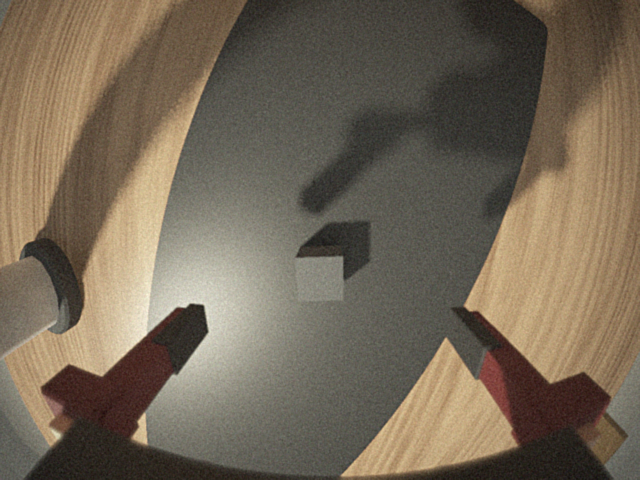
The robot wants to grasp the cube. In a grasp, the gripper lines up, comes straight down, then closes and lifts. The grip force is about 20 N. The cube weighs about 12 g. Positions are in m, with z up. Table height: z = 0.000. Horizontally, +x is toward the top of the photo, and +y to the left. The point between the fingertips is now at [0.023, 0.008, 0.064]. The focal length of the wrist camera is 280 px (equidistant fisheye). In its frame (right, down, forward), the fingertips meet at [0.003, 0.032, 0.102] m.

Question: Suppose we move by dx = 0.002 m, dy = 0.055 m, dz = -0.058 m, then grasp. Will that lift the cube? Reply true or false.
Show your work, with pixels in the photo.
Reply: Open fingertips: [167, 267] and [316, 272]
Their height above the table: 0.006 m
Way in: a finger hits the cube at [328, 272].
Answer: false

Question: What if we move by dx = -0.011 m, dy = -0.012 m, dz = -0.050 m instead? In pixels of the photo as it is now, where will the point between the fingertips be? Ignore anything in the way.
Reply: [349, 298]

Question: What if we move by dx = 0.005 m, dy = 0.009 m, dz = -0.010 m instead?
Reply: [305, 301]

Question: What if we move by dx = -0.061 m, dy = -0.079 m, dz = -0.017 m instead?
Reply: [463, 394]

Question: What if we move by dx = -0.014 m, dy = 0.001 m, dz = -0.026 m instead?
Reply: [326, 323]

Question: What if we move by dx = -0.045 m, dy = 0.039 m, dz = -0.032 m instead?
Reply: [257, 363]

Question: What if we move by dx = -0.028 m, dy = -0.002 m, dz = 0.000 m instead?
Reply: [331, 381]

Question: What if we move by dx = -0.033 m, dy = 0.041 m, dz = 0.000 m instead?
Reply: [235, 383]

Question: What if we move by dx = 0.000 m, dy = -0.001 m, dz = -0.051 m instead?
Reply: [329, 279]
